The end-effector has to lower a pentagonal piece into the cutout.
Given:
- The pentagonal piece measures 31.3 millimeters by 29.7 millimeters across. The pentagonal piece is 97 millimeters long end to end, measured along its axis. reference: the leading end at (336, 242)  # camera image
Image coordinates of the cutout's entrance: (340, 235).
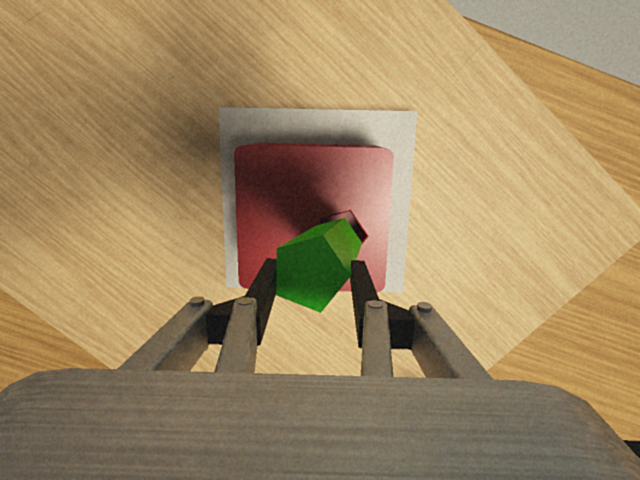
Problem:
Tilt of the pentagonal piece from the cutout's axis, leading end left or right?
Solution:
Right
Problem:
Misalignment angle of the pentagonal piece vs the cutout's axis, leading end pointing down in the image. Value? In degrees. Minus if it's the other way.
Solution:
8
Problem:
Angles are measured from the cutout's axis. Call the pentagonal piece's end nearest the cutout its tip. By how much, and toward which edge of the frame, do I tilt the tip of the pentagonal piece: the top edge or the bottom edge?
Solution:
8° toward the top edge
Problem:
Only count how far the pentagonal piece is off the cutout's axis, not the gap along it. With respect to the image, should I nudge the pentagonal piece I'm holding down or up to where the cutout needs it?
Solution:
up
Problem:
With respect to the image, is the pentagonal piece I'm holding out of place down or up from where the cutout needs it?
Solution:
down
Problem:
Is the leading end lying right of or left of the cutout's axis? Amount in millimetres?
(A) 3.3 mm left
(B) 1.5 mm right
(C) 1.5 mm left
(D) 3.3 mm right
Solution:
A
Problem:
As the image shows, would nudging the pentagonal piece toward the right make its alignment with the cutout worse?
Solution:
No
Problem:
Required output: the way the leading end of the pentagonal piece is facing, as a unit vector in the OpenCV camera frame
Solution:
[0.15, -0.12, 0.98]
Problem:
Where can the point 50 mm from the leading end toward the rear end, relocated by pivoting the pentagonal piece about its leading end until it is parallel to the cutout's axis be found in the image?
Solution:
(337, 268)
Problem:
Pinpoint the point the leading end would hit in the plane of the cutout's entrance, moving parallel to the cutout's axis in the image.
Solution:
(335, 238)
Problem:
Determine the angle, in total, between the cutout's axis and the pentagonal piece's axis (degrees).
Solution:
11°
